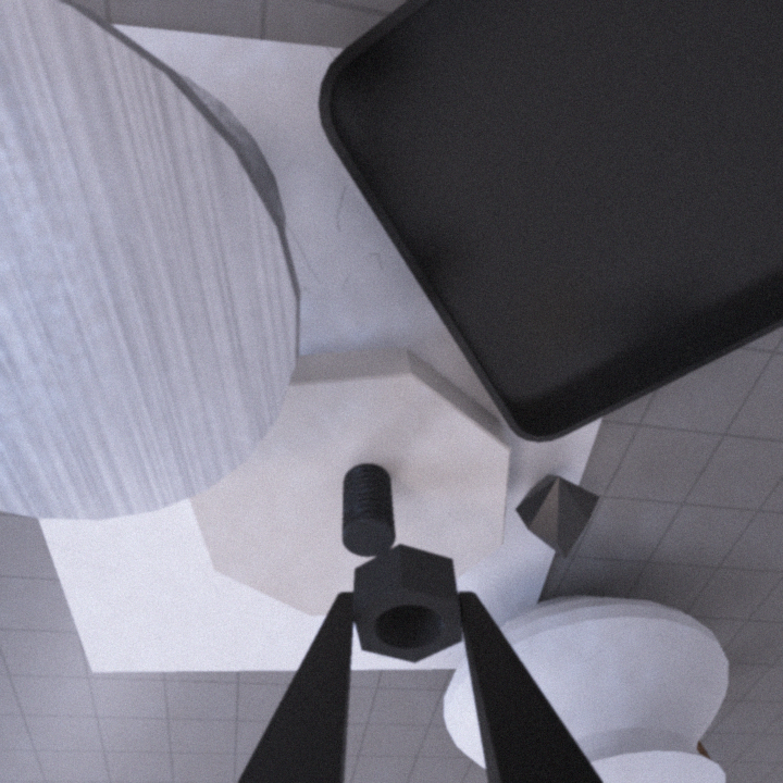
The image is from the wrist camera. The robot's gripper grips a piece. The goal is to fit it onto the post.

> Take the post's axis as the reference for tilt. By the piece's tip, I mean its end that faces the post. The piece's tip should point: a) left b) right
a

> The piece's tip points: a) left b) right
b

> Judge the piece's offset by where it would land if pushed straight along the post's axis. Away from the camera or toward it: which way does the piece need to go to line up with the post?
toward

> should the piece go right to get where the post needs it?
no
